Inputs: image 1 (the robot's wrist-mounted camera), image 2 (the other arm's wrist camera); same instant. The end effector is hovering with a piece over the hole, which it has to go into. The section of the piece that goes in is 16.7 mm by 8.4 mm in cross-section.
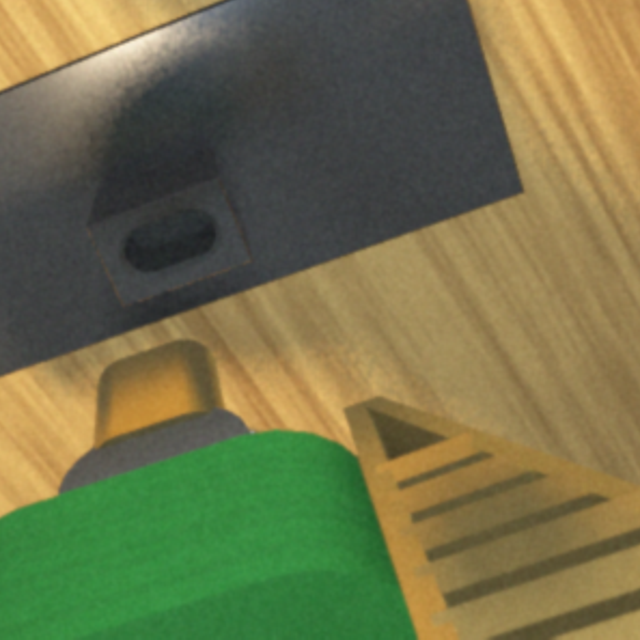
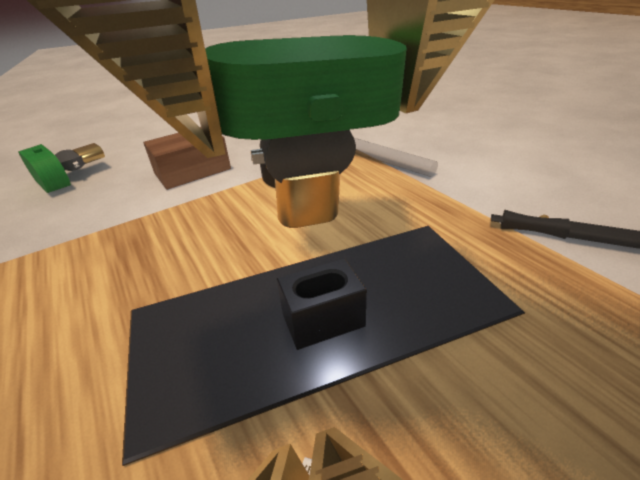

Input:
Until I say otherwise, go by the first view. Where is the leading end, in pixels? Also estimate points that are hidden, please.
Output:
[156, 373]
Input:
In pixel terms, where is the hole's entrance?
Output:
[169, 244]
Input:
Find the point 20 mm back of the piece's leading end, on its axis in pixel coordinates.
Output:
[164, 492]
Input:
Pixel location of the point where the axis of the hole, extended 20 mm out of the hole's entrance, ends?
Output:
[168, 302]
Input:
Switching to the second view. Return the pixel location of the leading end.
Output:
[308, 216]
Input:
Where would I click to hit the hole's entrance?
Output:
[320, 283]
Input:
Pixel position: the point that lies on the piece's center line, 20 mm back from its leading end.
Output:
[307, 147]
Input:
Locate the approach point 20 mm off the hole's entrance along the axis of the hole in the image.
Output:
[316, 234]
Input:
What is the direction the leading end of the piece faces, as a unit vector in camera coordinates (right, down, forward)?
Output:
[-0.01, 0.79, 0.62]
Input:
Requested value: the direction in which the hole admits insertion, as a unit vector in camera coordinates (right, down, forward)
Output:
[0.06, 0.80, 0.60]
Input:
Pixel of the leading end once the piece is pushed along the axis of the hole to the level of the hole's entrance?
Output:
[315, 294]
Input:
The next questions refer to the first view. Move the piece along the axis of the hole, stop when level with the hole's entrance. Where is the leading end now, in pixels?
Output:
[161, 270]
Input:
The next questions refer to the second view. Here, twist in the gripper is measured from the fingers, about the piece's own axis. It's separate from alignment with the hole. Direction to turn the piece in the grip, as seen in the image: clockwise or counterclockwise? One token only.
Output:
counterclockwise
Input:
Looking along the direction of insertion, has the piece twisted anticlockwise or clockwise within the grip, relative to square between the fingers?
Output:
clockwise
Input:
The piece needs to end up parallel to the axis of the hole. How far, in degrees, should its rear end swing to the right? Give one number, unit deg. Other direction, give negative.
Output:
-4
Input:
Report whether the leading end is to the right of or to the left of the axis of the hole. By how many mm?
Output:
2.0 mm left
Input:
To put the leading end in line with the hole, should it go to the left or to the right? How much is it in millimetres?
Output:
2.0 mm right
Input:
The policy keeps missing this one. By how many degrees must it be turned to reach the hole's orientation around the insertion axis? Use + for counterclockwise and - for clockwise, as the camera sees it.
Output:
3°
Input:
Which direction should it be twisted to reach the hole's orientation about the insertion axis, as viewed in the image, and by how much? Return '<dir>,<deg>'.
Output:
counterclockwise,3
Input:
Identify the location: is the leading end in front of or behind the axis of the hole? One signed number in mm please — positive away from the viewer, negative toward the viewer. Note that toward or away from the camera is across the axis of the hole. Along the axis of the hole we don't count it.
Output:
-4.9
